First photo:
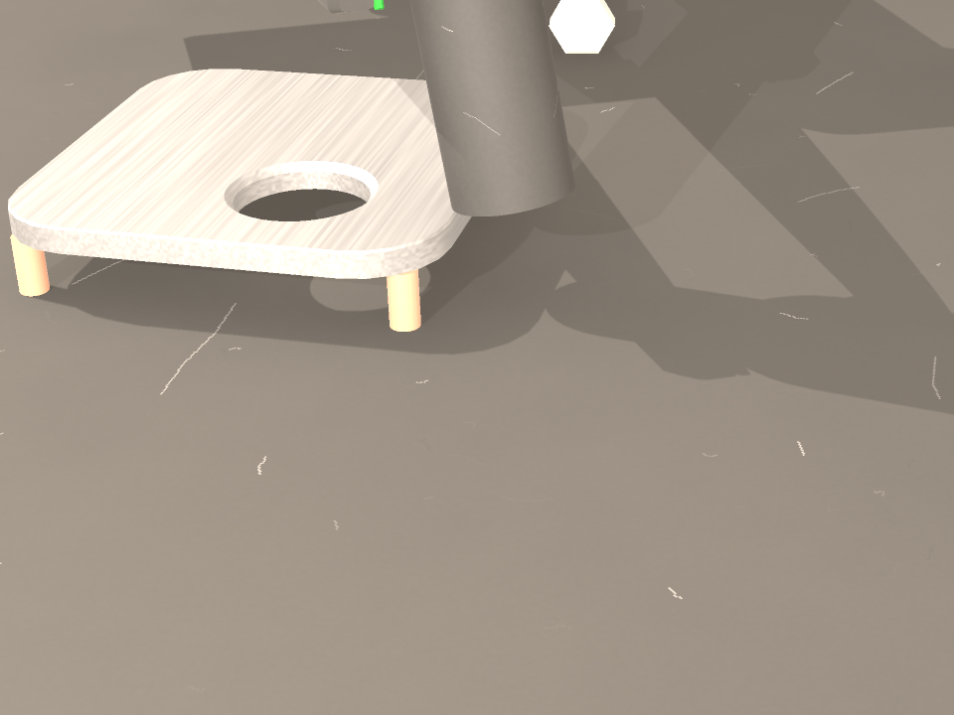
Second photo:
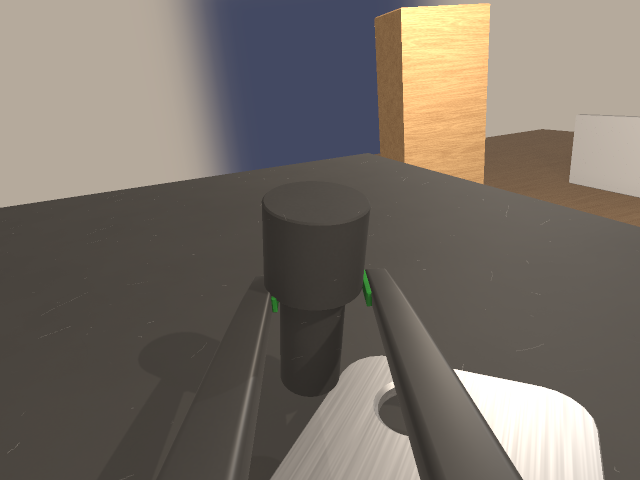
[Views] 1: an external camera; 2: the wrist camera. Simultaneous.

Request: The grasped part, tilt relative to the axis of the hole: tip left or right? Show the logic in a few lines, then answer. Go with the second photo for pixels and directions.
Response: Tip at (310, 373)
50 mm back along its center line: (314, 245)
If it were straight, that would be at (293, 236)
The difference has a component of 22.3 px right
At about 3.37 px/mm, that's 22.3 / 3.37 = 6.6 mm
Its rear end leans asin(6.6 / 50) = 8° that way, so its tip points left
So: left
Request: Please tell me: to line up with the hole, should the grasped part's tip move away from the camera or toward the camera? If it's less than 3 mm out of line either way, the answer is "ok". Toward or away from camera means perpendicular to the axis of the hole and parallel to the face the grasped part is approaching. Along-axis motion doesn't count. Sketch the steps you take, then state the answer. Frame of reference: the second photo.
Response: The second photo: tip at (310, 373), hole at (415, 405)
The first photo: tip at (513, 195), hole at (301, 190)
Let g be the gap along the axis, d the offset away from the second photo's camera, and s the offset to the right in the second photo
s ≈ -33.0 mm
In the second photo it looks 8.2 mm out along the axis: 0.76 g + 0.65 d + 0.1 s = 8.2
In the first photo it looks -3.4 mm out along the axis: 0.92 g - 0.38 d - 0.02 s = -3.4
Solving: g = 2.0 mm, d = 15.4 mm
So: toward
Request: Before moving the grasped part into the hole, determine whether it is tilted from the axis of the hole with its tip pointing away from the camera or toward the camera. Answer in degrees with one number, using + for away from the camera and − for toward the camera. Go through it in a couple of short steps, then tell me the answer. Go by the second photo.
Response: If it were straight, the grasped part would be seen about 53° from end-on
It's seen about 45° from end-on
Its rear end leans 53 - 45 = 8° toward the camera, so its tip points away from the camera
So: 8
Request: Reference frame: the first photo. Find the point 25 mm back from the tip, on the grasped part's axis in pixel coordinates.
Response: (484, 42)
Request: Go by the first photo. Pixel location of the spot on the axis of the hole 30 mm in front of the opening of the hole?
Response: (286, 14)
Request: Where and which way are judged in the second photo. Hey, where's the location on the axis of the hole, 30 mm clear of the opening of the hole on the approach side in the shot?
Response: (413, 319)
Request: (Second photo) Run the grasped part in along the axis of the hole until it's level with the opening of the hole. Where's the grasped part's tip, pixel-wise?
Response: (310, 378)
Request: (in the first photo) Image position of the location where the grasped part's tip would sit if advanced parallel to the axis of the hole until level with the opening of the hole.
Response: (513, 207)
